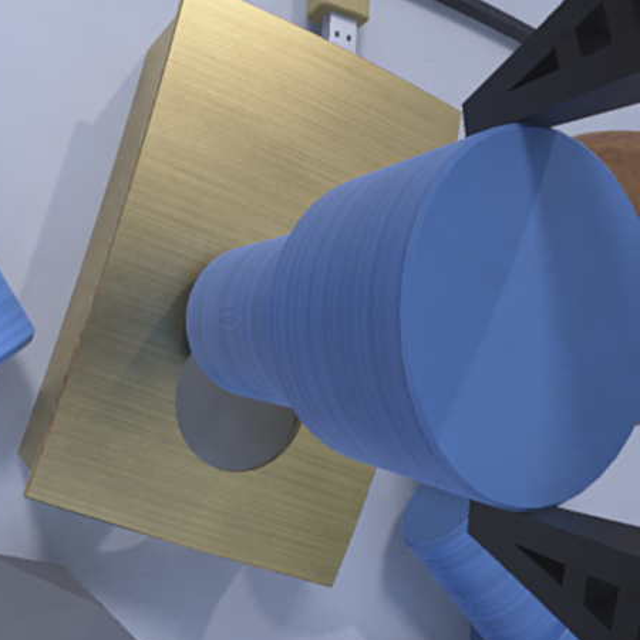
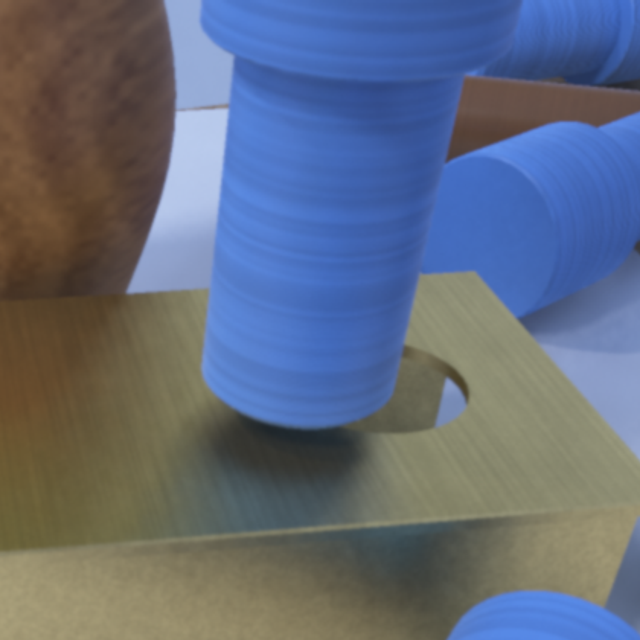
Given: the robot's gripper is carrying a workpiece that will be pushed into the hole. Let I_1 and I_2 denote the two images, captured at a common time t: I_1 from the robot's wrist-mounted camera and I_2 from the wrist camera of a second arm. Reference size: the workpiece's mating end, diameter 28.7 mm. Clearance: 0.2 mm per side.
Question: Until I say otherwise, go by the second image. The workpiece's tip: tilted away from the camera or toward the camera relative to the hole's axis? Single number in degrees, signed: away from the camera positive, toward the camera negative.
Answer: 1

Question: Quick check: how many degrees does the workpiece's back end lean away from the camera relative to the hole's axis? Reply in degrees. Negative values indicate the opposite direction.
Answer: -1

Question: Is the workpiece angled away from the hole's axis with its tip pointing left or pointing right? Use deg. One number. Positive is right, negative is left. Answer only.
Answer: -1

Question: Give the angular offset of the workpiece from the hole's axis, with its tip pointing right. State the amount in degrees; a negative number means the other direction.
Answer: -1
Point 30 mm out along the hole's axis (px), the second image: (407, 199)
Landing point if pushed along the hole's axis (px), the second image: (292, 406)
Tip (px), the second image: (295, 380)
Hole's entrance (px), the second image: (373, 383)
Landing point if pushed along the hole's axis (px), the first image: (244, 321)

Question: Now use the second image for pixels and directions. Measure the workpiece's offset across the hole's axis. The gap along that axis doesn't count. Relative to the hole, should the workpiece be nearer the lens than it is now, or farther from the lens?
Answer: Farther

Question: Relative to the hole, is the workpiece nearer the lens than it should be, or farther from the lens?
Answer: Nearer
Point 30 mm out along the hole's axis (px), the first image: (314, 415)
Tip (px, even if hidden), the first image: (253, 321)
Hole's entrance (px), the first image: (243, 399)

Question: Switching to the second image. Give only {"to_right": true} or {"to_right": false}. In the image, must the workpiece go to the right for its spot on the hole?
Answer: {"to_right": true}

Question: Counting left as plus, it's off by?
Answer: 12 mm
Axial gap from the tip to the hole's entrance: 5 mm

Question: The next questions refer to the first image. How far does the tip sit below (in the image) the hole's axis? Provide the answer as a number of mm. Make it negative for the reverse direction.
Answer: -15

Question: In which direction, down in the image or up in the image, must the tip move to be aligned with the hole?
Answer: Down
